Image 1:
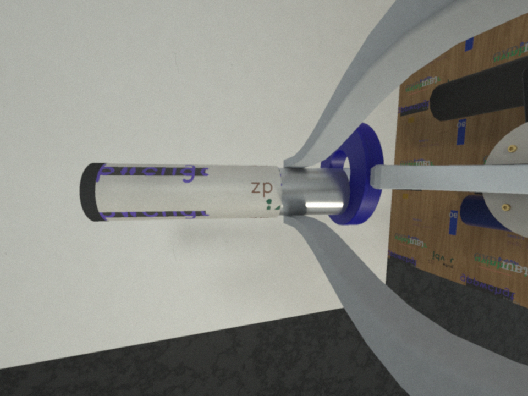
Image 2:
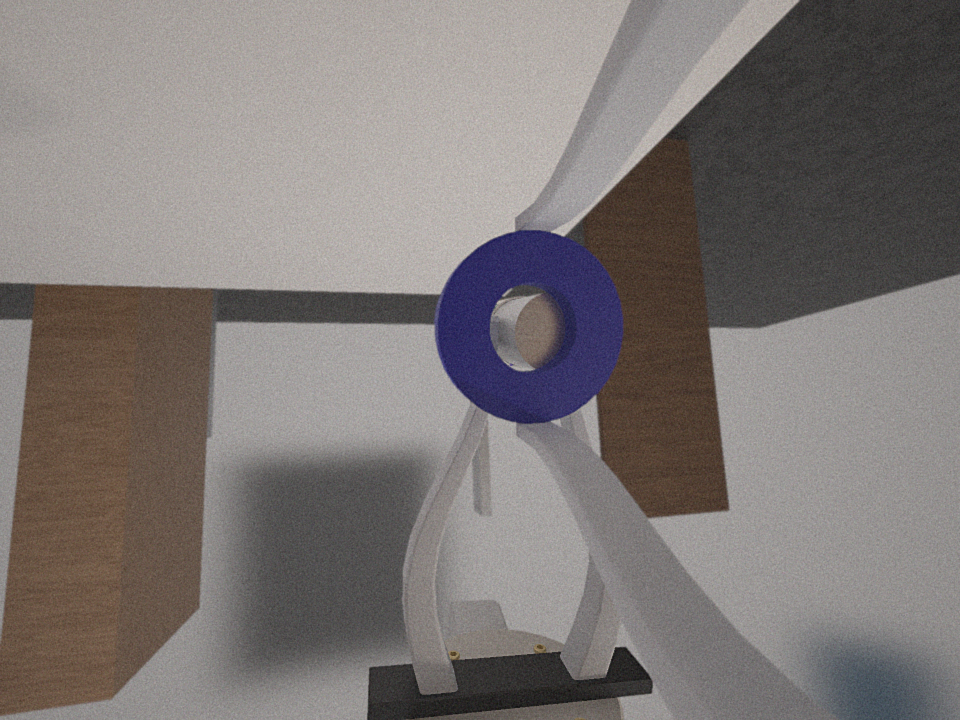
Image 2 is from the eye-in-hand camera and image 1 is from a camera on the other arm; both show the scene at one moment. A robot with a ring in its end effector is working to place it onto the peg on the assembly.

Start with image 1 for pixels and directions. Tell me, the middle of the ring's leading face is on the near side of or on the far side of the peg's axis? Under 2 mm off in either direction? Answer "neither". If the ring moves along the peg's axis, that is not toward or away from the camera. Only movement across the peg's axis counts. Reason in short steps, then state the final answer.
Image 1: leading end at (338, 174), peg at (338, 191)
Image 2: leading end at (525, 328), peg at (554, 332)
Let g be the gap along the axis, d the offset away from image 1's camera, and s the offset downward in image 1
s ≈ -8.9 mm
In image 1 it looks -0.2 mm out along the axis: 0.9 g - 0.43 d - 0.01 s = -0.2
In image 2 it looks -1.2 mm across the axis (down is positive): -1.0 d + 0.01 s = -1.2
Solving: g = 0.2 mm, d = 1.1 mm
So: neither
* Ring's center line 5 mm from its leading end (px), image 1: (347, 174)
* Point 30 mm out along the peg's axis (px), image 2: (600, 333)
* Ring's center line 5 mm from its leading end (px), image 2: (530, 328)
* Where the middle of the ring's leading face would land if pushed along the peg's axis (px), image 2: (524, 328)
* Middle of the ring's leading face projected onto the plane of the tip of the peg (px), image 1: (338, 174)
